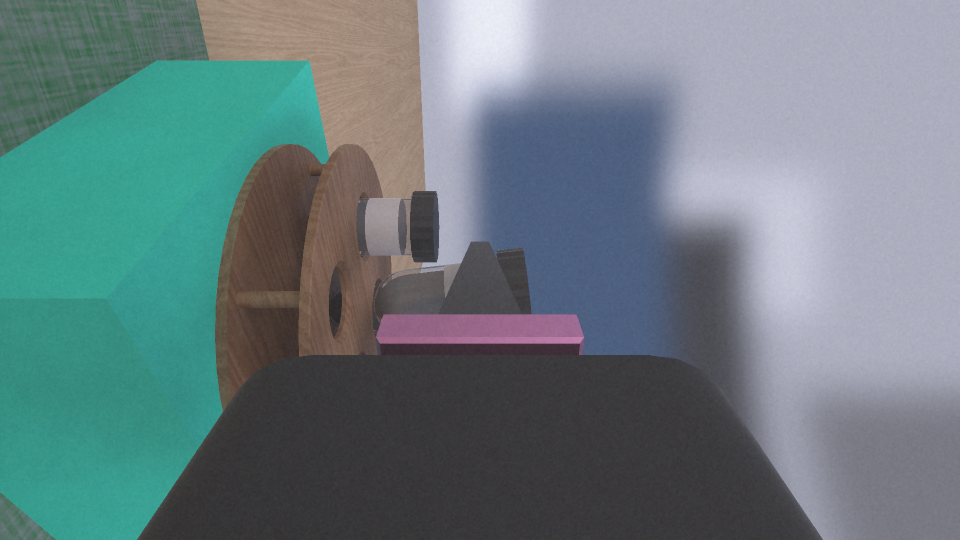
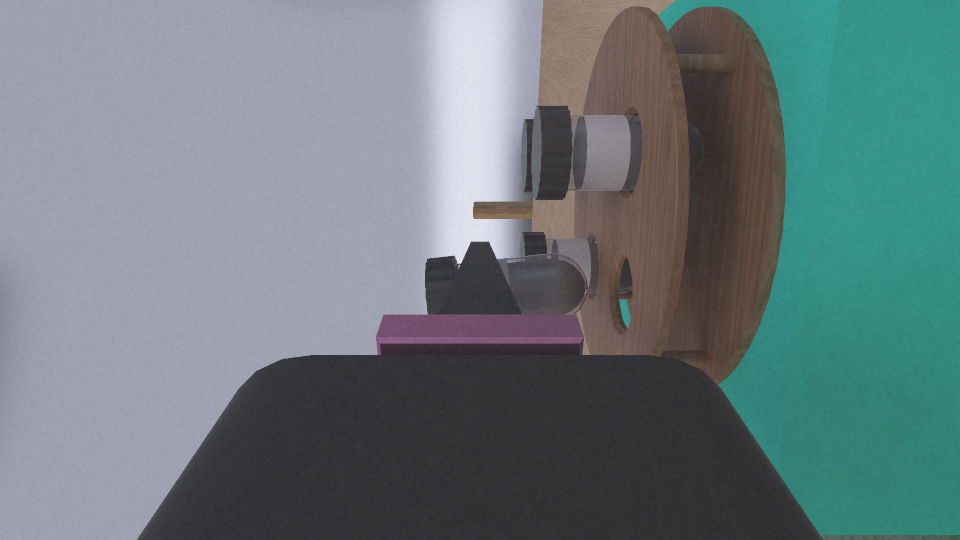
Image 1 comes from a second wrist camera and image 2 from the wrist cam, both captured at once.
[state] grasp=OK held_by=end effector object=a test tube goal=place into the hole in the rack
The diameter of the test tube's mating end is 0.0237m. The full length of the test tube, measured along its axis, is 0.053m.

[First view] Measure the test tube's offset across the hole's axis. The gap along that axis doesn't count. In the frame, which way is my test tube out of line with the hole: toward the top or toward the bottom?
bottom
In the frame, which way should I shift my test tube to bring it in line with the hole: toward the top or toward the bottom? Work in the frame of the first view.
top
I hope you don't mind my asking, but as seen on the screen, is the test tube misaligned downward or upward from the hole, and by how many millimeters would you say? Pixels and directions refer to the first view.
Downward, 1.6 mm
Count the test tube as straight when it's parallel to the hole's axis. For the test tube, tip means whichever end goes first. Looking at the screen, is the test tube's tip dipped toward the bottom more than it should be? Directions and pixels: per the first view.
Yes
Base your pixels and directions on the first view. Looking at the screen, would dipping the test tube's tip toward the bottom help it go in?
No
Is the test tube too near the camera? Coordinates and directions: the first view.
No
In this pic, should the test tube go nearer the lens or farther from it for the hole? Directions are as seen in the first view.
Nearer
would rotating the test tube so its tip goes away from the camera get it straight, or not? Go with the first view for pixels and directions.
no
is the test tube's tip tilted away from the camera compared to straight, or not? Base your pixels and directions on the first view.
yes
